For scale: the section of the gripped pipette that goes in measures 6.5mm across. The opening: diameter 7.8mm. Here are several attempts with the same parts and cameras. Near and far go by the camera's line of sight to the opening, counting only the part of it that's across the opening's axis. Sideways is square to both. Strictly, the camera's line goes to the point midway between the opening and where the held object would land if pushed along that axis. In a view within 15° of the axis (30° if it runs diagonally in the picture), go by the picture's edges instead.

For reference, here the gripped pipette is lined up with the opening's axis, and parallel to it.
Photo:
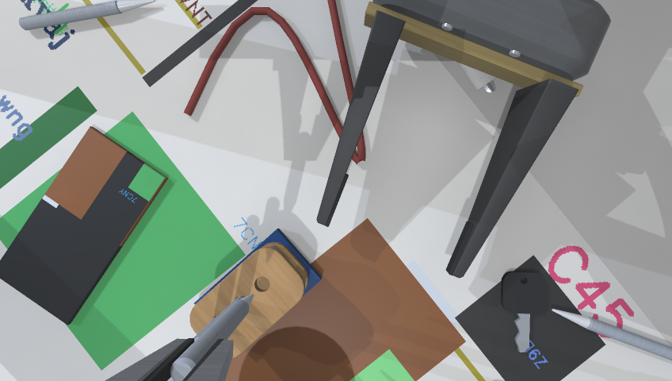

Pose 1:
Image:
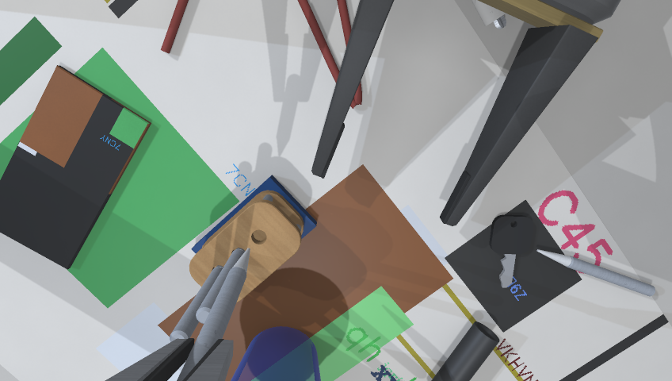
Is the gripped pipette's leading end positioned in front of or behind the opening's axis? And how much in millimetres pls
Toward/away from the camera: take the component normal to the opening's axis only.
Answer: In front, 4 mm
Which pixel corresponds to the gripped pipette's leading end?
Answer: (248, 249)

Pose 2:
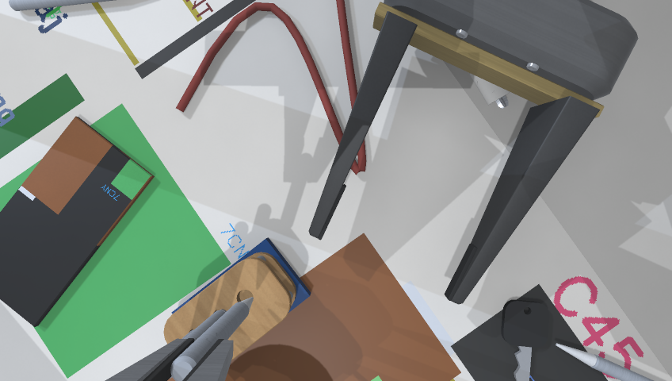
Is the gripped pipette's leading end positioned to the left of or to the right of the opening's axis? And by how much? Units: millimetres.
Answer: Right, 5 mm
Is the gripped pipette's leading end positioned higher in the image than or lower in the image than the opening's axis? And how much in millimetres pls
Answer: Higher, 1 mm
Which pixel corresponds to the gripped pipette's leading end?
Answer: (252, 298)

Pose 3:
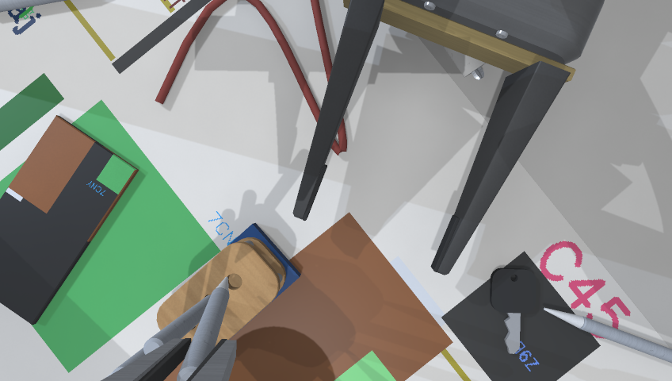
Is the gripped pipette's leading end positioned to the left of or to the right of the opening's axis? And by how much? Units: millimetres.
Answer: 0 mm
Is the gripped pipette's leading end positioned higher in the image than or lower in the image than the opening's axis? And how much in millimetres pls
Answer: Higher, 4 mm
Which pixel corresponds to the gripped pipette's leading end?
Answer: (226, 278)

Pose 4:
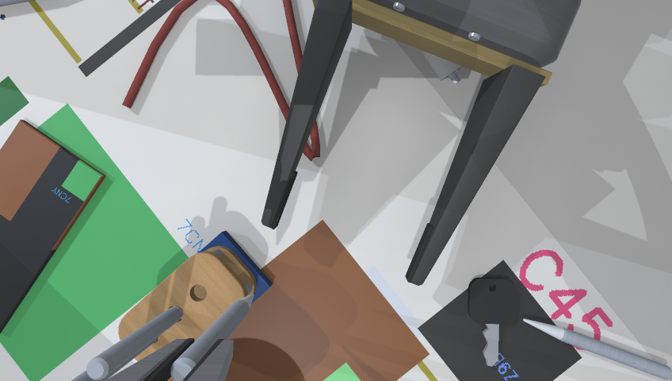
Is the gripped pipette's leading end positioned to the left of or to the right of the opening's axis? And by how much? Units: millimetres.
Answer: Right, 25 mm
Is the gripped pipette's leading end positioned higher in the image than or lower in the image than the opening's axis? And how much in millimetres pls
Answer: 0 mm
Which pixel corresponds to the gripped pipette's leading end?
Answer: (252, 295)

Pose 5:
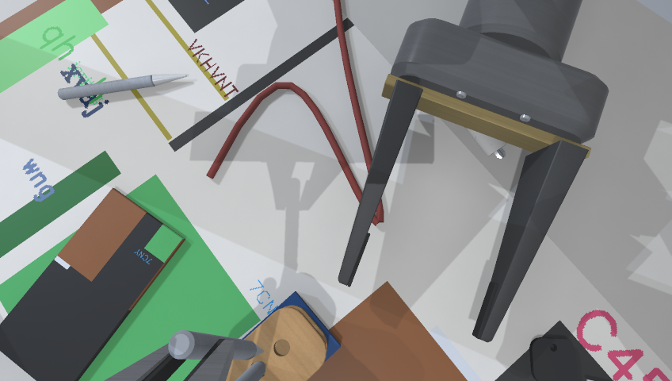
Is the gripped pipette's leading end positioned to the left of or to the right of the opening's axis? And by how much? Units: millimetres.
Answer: Left, 6 mm
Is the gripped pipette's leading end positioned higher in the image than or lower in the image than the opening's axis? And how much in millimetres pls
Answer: Higher, 1 mm
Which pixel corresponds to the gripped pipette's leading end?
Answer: (262, 351)

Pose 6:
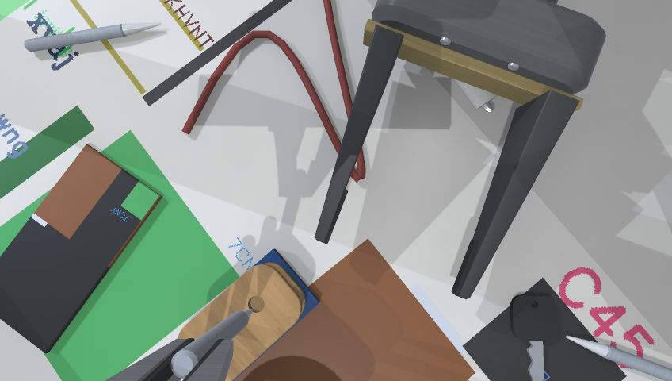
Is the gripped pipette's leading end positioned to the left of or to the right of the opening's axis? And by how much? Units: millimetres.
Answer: 0 mm
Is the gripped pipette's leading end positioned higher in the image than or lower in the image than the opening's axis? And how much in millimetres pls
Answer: Lower, 1 mm
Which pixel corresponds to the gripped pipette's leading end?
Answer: (251, 310)

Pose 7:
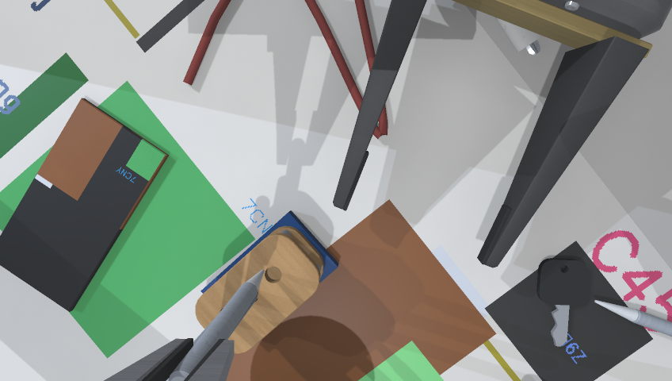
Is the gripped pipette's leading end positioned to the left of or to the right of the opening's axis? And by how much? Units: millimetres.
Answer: Left, 4 mm
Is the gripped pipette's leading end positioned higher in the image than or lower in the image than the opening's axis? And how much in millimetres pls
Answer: Higher, 3 mm
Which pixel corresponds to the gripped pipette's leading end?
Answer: (263, 270)
